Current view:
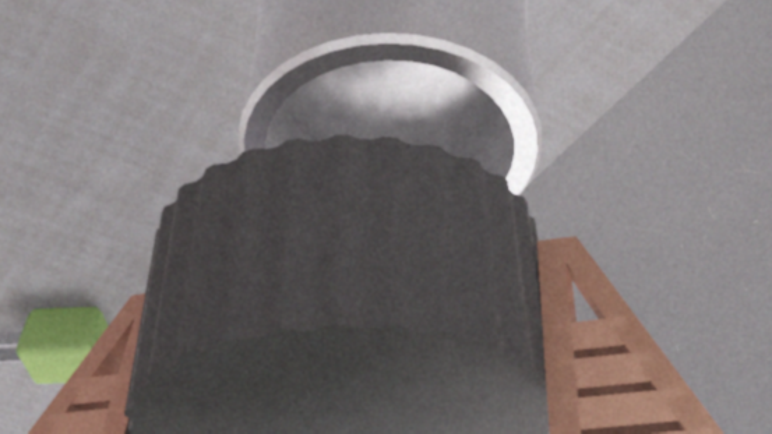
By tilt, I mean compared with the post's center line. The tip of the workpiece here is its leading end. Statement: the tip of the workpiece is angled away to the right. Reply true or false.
false
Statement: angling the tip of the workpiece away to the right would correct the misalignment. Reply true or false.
true
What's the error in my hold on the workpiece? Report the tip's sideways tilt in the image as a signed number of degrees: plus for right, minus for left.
-2°
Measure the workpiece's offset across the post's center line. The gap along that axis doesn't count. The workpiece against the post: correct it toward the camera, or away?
toward the camera
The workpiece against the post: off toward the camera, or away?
away
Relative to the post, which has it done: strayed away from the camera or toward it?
away
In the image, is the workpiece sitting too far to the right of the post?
No
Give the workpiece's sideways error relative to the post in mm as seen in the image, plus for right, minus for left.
-5.4 mm
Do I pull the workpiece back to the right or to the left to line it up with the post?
right
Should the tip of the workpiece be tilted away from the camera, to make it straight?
Yes
